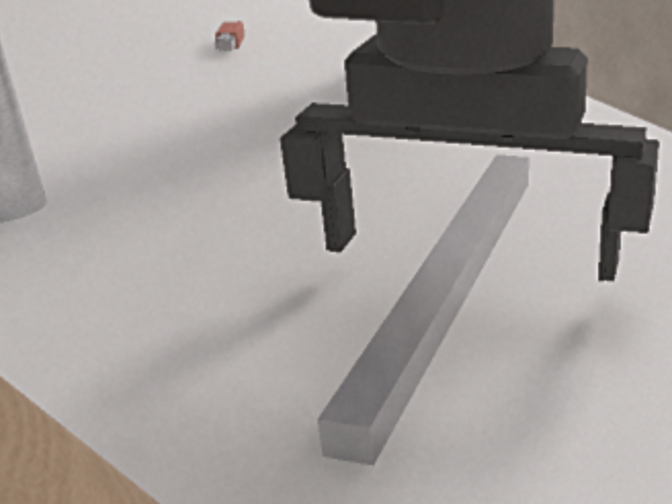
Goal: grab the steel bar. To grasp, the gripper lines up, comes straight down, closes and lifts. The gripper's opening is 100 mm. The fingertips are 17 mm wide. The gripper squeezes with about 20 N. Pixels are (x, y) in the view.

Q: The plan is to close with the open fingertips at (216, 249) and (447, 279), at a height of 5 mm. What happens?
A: A finger hits the steel bar on the way in.
